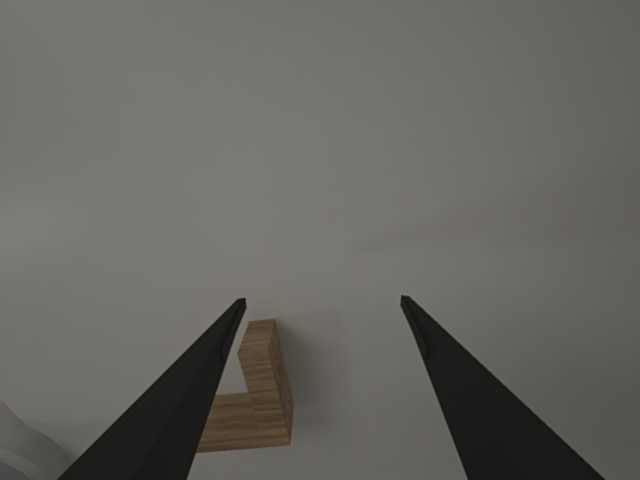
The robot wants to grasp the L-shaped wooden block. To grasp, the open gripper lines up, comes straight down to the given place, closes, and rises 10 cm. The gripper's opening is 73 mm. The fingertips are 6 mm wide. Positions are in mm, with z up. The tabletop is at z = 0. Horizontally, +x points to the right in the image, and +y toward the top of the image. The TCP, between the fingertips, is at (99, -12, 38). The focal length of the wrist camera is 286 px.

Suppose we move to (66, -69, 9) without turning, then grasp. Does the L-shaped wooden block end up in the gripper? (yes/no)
yes

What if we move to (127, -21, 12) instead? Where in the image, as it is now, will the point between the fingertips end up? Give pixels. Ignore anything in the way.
(372, 290)
